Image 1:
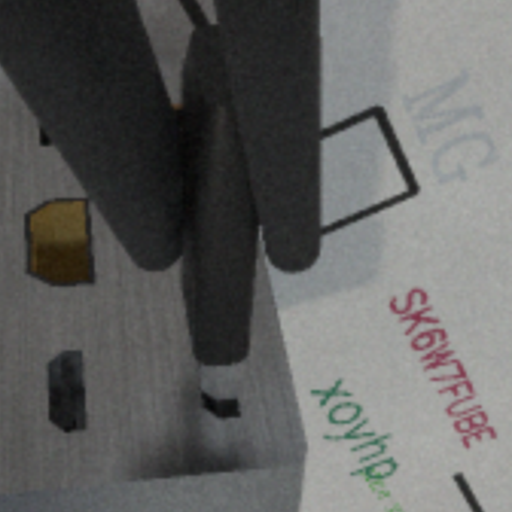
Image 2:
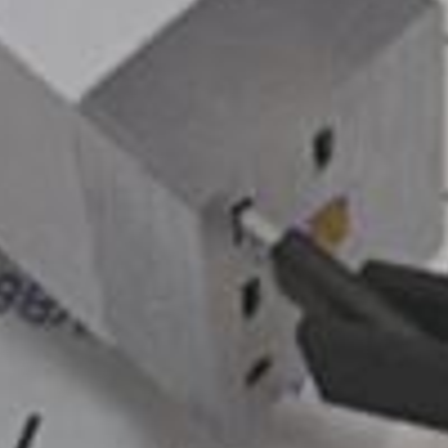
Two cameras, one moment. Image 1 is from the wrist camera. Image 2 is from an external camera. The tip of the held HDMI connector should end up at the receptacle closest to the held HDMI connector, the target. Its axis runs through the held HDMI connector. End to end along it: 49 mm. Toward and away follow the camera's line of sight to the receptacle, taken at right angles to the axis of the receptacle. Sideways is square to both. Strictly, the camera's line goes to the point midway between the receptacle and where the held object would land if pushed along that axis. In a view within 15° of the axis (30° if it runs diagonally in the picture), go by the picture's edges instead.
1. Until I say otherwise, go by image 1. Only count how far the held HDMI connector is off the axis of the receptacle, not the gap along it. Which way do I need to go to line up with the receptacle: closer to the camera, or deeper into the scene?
Closer to the camera.

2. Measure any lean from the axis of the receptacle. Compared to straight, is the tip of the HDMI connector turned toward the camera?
No

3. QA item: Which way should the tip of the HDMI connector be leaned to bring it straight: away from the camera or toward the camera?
The tip should be leaned 5° toward the camera.
